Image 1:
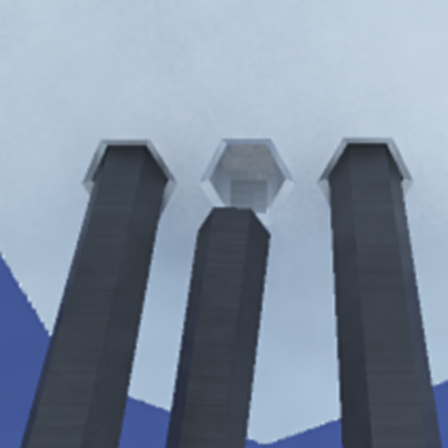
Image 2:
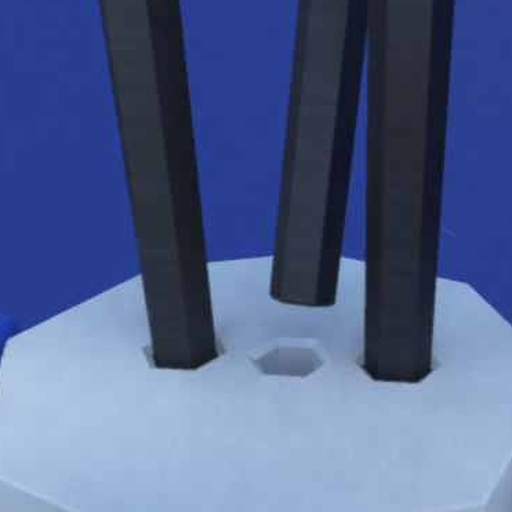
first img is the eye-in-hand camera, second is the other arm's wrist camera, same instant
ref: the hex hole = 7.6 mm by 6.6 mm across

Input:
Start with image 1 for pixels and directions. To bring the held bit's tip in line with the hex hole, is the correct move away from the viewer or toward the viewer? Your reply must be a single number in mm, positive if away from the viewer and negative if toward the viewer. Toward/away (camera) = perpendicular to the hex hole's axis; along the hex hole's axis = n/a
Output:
-2.2
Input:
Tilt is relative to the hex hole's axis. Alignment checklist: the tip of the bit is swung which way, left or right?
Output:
right
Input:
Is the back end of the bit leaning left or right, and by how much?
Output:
Left, 2.7°
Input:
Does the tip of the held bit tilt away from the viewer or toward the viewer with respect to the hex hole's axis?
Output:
Toward
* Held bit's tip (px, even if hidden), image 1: [234, 229]
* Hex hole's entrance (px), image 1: [247, 182]
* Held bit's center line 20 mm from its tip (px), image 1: [211, 401]
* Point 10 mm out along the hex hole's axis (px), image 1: [244, 229]
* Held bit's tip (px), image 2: [301, 303]
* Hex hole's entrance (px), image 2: [289, 355]
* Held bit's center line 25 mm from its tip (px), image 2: [328, 54]
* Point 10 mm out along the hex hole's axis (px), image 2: [285, 268]
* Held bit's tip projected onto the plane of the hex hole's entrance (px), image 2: [303, 346]
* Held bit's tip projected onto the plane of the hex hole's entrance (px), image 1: [236, 205]
